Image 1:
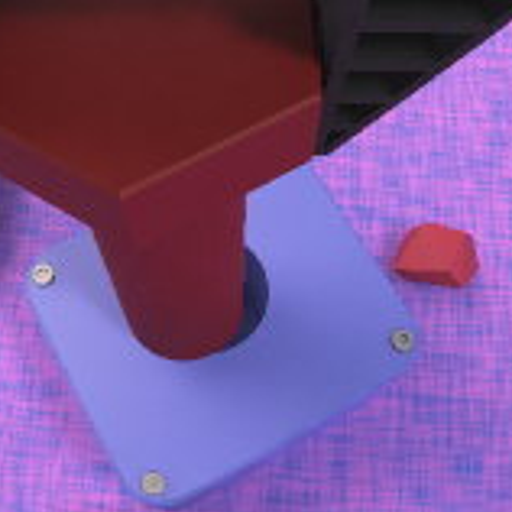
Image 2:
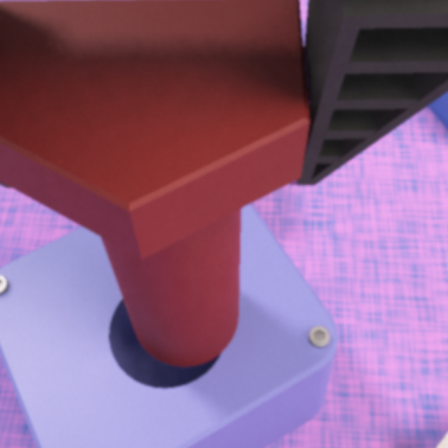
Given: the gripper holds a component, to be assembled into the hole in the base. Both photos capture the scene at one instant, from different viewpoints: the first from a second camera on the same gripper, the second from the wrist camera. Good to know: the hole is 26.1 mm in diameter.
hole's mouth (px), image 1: (203, 290)
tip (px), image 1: (183, 304)
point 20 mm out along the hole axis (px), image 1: (203, 256)
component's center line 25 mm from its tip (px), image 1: (175, 254)
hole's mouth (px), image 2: (168, 329)
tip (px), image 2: (185, 313)
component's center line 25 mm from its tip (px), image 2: (178, 267)
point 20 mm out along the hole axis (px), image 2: (156, 289)
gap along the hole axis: 0.9 mm
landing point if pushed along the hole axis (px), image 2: (186, 315)
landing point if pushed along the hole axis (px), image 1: (184, 305)

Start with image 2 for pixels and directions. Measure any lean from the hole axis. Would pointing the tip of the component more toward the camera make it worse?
No

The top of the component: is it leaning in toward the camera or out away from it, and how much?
In toward the camera, 4 degrees

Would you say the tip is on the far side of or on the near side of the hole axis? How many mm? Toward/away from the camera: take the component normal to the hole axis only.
2.0 mm to the far side

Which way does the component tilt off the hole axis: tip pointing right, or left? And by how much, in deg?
1° left

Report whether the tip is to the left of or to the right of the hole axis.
right

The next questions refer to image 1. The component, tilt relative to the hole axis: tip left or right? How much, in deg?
2° right

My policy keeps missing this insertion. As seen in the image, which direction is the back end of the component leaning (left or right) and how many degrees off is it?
Left, 2 degrees

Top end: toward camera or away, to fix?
toward
